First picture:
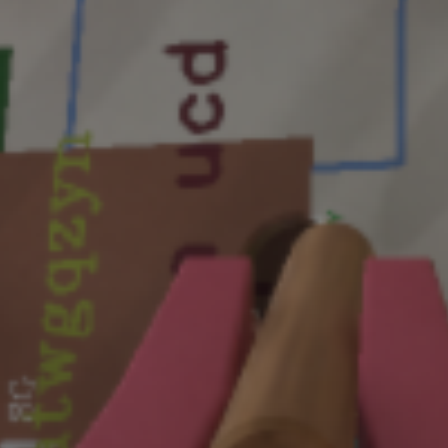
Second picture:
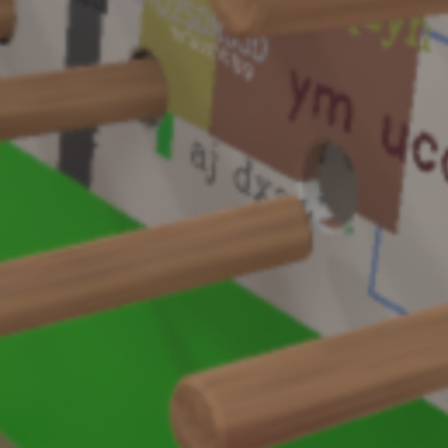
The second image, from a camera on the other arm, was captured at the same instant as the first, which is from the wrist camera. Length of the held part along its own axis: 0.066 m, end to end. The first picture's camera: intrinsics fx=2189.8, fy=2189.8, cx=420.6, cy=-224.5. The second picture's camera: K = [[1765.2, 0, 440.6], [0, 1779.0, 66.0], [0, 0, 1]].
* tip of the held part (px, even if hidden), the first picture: (333, 265)
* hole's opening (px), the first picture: (293, 273)
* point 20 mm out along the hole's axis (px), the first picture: (213, 213)
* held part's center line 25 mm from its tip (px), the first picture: (317, 325)
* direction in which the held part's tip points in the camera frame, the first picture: [0.00, 0.07, 1.00]
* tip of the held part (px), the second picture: (303, 225)
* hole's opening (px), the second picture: (326, 186)
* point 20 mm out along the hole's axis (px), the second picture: (156, 221)
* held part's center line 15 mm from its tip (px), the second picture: (153, 262)
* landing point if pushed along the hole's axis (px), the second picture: (322, 221)
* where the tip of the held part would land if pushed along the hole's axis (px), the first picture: (341, 271)
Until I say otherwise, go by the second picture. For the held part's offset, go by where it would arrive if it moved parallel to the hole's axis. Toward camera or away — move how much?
2 mm toward the camera.
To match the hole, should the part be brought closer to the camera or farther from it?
Closer
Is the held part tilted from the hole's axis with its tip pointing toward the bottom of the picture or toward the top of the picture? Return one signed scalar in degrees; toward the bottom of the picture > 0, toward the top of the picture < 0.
-1
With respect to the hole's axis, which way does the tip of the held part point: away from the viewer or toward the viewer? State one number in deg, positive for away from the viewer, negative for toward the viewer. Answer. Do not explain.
-24
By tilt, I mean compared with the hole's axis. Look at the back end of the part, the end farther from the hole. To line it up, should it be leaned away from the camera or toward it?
Toward it
